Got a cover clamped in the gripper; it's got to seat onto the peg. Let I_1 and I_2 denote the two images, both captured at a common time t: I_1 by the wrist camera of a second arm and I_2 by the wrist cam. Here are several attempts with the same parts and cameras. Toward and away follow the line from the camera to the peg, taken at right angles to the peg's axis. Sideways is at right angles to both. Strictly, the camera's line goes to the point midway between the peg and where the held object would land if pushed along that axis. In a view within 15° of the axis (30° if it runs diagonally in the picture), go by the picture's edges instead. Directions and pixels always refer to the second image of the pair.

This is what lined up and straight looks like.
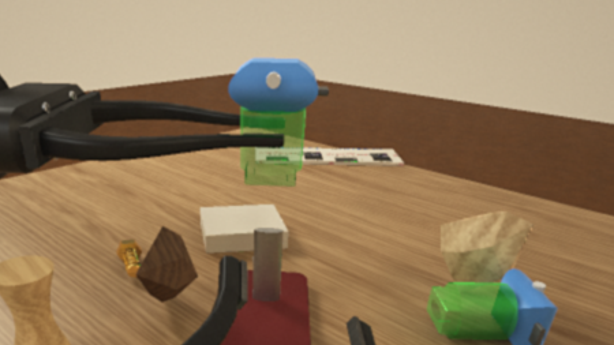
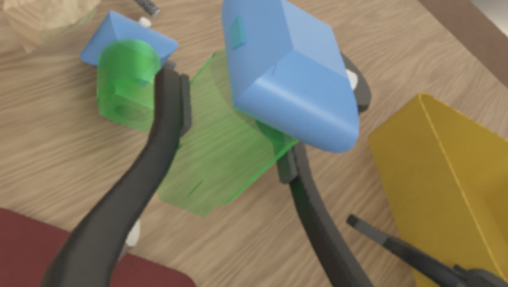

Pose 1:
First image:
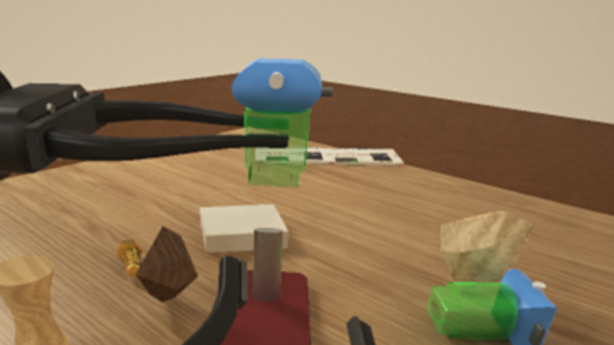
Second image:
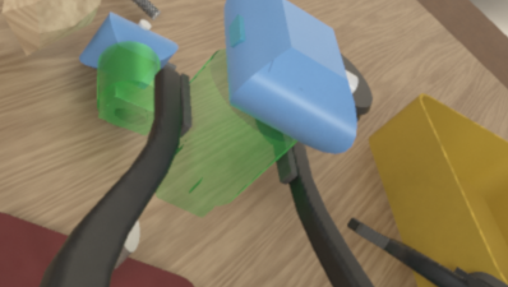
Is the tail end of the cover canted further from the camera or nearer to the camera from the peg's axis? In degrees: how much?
0°
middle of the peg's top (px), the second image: (130, 229)
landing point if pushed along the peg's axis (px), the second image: (131, 224)

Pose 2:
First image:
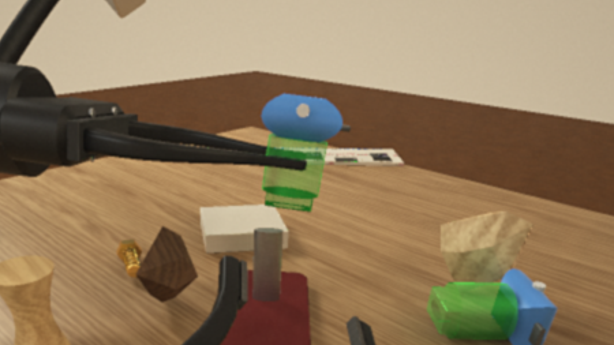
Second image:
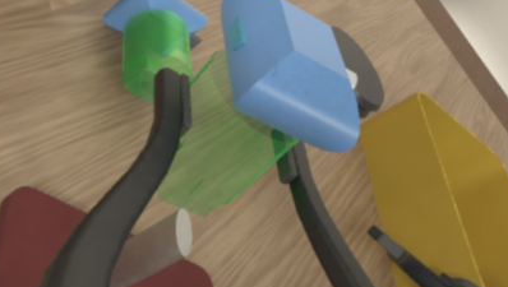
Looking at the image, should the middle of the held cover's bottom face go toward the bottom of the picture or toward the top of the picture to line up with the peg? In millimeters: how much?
15.3 mm down
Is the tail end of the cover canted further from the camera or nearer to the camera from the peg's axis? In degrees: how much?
3° nearer
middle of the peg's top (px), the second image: (184, 231)
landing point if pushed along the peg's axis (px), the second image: (156, 189)
